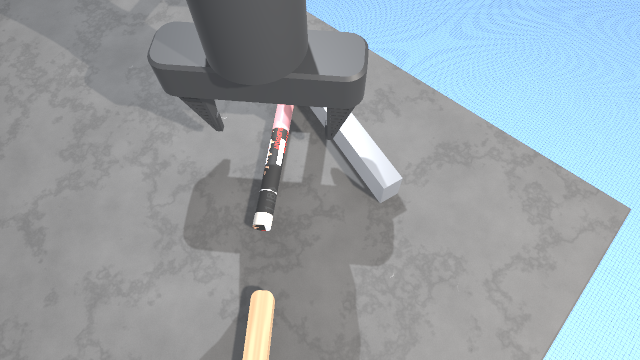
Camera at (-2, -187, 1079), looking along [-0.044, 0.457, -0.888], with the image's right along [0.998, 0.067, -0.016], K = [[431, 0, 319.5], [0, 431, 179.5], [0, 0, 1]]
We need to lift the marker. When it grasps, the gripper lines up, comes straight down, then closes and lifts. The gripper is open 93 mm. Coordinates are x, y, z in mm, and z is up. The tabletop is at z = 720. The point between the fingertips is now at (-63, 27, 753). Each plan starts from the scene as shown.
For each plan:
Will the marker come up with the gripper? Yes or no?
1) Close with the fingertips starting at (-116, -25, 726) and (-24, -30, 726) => Yes
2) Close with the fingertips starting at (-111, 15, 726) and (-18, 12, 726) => Yes
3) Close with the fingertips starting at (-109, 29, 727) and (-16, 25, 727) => Yes
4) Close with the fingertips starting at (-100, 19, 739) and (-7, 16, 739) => No
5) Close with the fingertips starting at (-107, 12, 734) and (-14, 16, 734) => No
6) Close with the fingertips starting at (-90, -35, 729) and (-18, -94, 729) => No
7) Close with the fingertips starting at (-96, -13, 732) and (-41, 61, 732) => No
